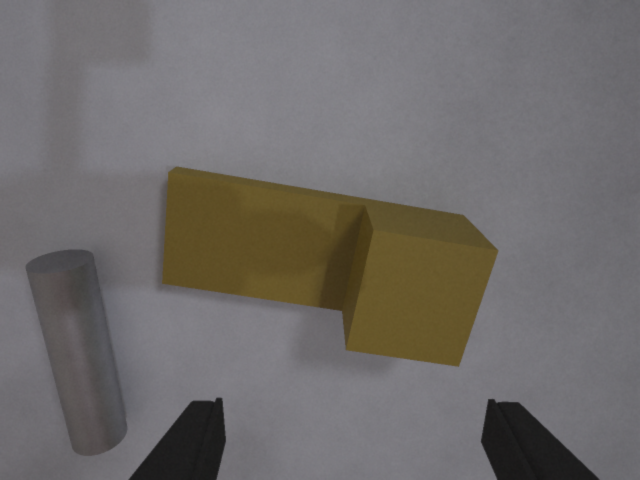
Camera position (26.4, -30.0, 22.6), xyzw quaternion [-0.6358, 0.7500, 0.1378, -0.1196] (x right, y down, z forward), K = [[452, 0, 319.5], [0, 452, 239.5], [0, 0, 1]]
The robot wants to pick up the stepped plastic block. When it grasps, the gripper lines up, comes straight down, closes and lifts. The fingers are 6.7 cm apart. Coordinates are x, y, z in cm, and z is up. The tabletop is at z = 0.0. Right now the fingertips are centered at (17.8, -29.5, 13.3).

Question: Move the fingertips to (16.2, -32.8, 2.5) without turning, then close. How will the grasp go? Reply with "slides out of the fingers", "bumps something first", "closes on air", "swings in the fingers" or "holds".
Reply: holds

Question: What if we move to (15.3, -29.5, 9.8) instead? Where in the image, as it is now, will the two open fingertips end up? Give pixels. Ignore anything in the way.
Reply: (261, 402) and (452, 403)

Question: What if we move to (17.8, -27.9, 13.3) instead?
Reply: (165, 427) and (422, 428)
